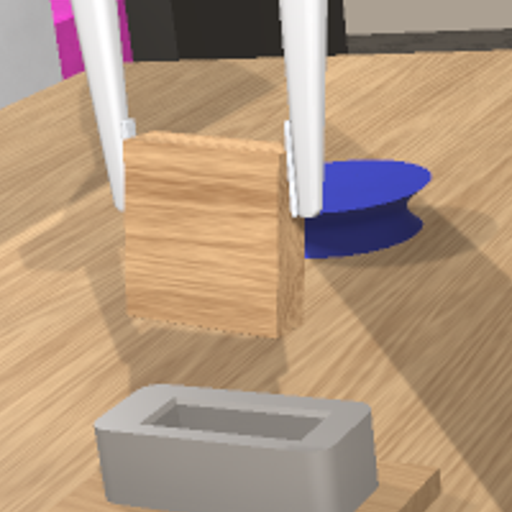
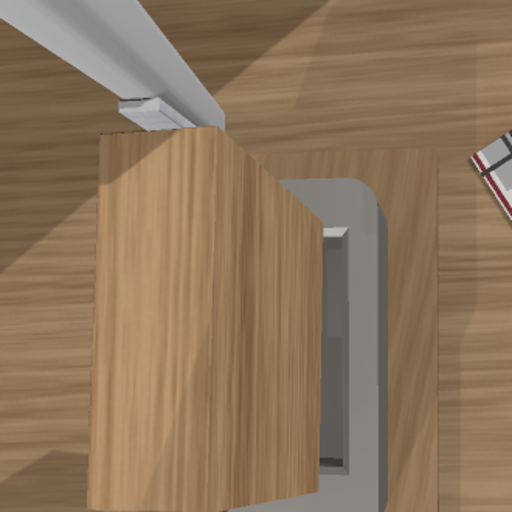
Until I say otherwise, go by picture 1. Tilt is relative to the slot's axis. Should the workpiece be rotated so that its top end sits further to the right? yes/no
no
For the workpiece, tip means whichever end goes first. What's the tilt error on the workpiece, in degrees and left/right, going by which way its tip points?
7.2° left
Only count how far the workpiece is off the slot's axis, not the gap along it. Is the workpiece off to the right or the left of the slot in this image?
The left
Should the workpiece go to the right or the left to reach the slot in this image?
The right
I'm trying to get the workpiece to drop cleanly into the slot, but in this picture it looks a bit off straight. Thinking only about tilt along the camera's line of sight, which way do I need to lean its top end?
Toward the camera
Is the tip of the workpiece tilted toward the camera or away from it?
toward
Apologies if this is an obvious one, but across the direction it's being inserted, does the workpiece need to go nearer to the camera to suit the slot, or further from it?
further
